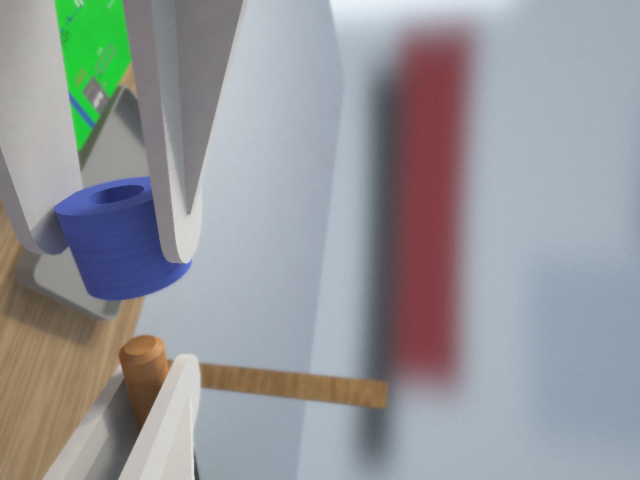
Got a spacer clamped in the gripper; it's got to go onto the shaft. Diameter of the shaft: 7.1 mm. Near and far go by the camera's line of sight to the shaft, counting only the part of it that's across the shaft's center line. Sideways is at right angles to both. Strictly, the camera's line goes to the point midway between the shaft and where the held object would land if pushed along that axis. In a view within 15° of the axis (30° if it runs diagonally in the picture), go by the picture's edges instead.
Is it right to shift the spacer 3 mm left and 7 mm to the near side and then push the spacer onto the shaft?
No. Swing the spacer's rear end 5 degrees right and 4 degrees to the near side, pivoting on its leading end. Then make that move, and push it straight on.
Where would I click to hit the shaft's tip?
(140,344)
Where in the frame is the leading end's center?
(141,272)
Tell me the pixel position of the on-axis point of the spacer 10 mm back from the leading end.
(123,219)
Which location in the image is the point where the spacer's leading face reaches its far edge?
(136,253)
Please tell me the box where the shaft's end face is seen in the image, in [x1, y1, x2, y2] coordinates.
[124, 334, 156, 355]
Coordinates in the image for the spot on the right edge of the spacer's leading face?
(191,258)
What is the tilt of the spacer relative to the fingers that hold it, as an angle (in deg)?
10 degrees
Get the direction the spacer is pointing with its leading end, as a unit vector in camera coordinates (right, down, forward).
[0.09, 0.89, 0.44]
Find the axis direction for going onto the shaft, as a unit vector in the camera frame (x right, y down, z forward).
[-0.01, 0.89, 0.46]
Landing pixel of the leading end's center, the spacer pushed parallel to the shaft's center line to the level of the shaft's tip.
(150,316)
